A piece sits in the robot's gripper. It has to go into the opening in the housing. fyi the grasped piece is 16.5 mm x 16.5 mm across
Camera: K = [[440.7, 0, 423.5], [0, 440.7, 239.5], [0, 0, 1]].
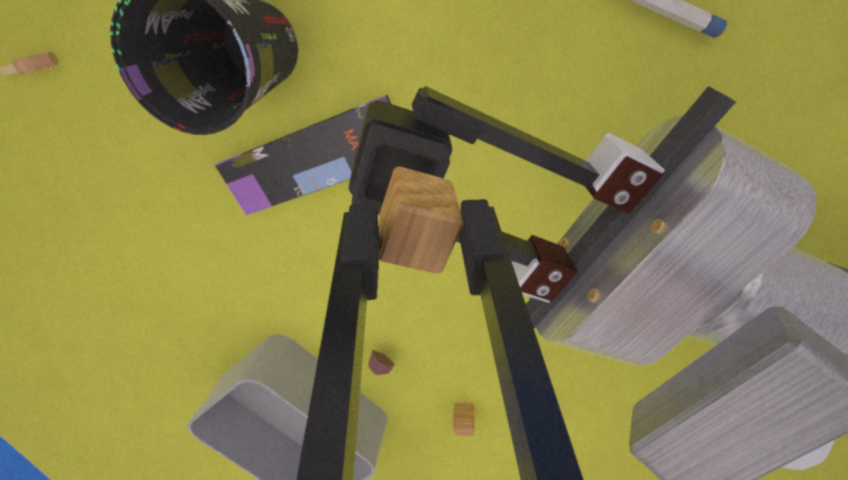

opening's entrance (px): (399, 183)
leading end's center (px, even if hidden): (415, 198)
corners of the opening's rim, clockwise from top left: (378, 147), (438, 164), (418, 215), (362, 200)
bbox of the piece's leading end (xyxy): [382, 168, 450, 226]
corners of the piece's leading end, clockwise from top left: (397, 168), (450, 182), (432, 226), (382, 214)
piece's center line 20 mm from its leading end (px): (419, 240)
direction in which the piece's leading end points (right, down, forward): [-0.06, -0.56, 0.83]
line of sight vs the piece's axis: 28.8 degrees
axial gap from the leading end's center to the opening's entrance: 8.5 mm
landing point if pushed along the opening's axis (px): (414, 183)
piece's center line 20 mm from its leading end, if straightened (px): (418, 243)

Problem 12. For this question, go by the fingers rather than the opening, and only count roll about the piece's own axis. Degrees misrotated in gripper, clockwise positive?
+19.4°

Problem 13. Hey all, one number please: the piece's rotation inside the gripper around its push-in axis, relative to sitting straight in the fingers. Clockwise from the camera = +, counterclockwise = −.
19.4°

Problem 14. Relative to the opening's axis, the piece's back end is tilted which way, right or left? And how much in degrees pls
right, 0.8 degrees

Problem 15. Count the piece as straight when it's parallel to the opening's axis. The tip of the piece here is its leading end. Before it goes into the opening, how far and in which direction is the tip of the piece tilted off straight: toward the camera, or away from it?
2.3° away from the camera

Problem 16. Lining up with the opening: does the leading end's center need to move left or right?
left

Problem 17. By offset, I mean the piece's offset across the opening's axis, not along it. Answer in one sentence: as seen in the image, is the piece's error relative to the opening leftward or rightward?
Its error is rightward.
